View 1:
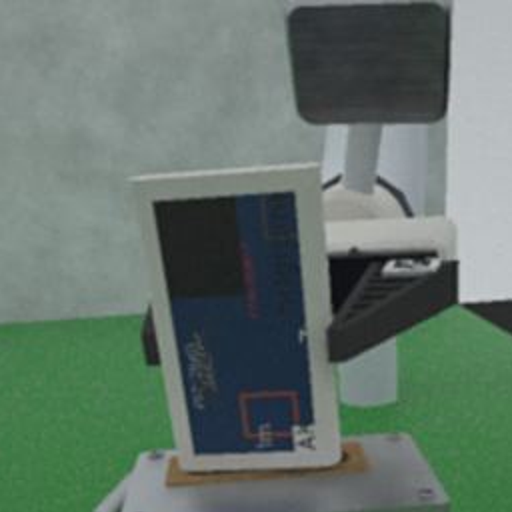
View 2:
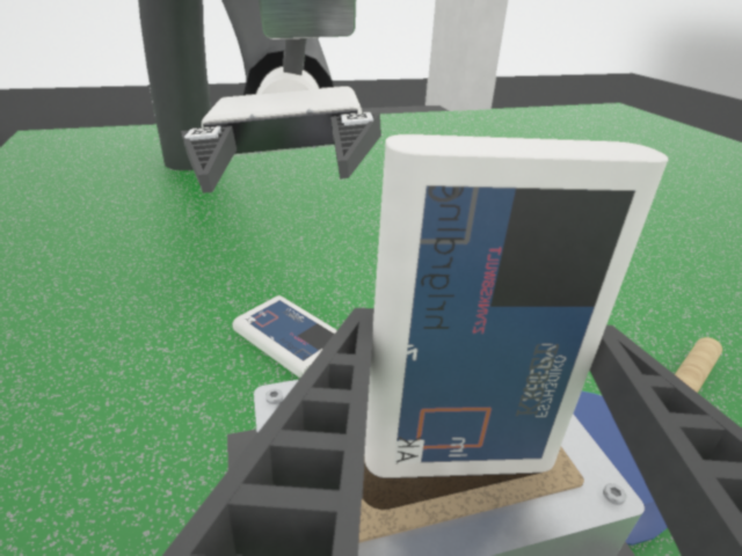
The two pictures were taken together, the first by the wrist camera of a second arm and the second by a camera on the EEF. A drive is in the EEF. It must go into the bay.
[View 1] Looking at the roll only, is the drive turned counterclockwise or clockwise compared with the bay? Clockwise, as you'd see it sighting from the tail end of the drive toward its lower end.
Clockwise
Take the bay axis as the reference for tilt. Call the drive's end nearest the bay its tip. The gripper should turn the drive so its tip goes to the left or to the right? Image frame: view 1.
So the tip goes to the left.
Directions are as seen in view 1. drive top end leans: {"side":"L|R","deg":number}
{"side":"L","deg":2}
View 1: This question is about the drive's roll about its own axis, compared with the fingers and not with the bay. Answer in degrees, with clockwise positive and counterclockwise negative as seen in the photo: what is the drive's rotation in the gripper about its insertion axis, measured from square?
-7°
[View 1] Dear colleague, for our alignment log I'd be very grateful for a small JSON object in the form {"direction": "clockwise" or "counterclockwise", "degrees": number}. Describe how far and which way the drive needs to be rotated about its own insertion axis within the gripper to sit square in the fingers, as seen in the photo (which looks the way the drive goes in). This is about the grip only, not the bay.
{"direction": "clockwise", "degrees": 7}
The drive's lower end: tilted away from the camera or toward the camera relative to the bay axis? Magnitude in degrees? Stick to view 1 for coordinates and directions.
Away, 2°
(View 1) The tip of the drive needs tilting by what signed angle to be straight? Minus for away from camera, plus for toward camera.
+2°
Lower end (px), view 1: (260, 461)
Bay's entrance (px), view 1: (267, 461)
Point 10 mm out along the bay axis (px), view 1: (264, 429)
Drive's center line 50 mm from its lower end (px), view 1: (238, 284)
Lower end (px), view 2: (459, 454)
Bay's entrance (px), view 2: (455, 466)
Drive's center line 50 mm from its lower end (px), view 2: (496, 283)
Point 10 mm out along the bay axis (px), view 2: (460, 440)
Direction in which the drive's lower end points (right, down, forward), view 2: [-0.05, 0.86, 0.50]
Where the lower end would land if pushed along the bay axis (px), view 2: (459, 457)
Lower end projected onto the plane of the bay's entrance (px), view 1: (260, 464)
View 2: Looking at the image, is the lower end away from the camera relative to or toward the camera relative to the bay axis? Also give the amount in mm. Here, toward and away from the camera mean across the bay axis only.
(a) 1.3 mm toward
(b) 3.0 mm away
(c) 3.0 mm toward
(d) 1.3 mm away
b
